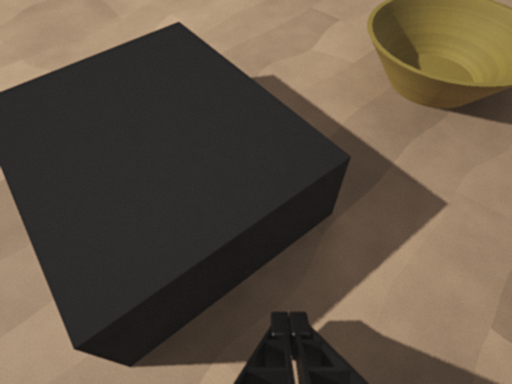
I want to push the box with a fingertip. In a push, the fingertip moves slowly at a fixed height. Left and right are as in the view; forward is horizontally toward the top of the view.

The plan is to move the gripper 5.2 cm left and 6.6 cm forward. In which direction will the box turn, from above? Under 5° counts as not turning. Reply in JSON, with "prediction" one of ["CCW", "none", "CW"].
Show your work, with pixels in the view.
The push goes from (288, 324) to (188, 198).
In the view, it goes mostly up.
The center of mass is at (159, 159). Projected to the push's height, it's at (163, 168).
The push's line passes through the center of mass.
Pushing up, through the center of mass, slides it with almost no turn.
Answer: {"prediction": "none"}
